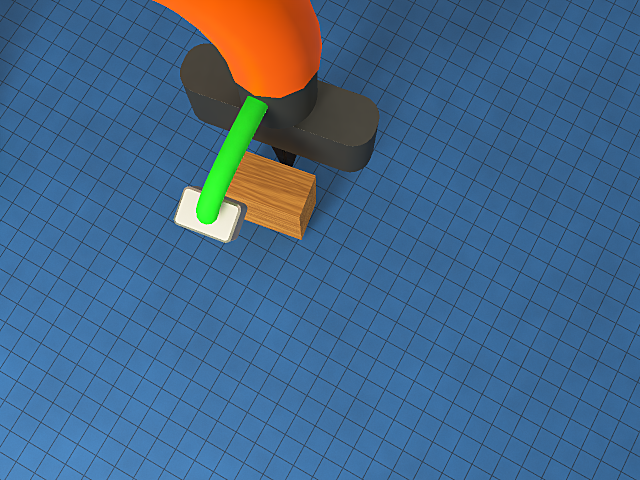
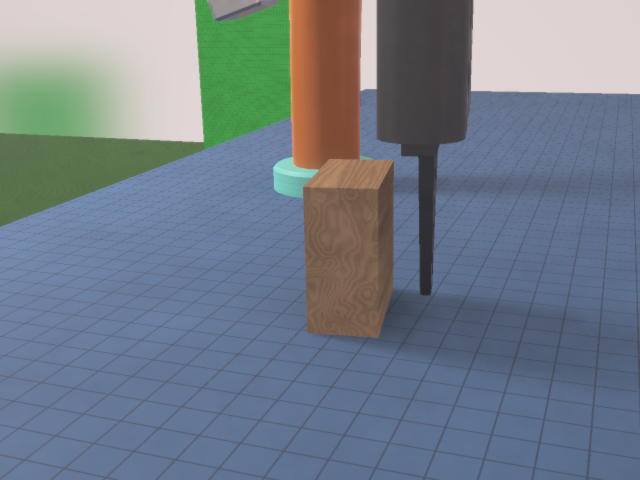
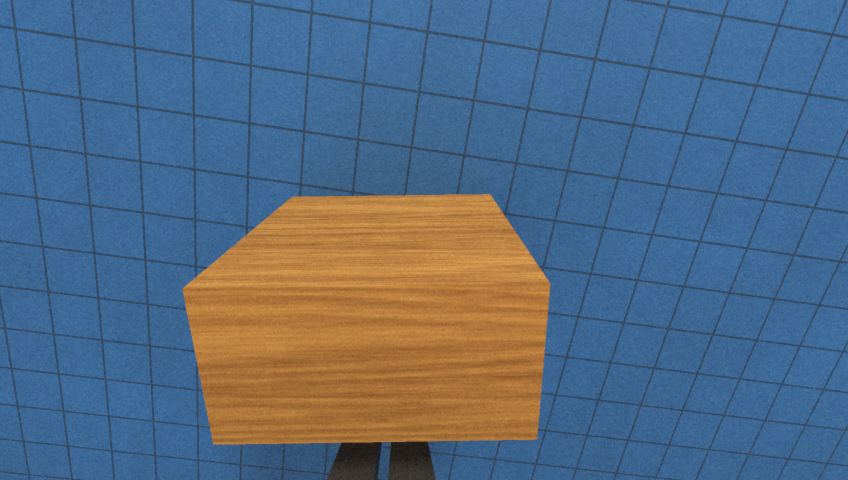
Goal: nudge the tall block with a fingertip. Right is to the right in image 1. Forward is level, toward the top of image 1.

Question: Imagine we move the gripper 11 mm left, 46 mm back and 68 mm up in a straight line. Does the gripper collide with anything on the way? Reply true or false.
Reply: true
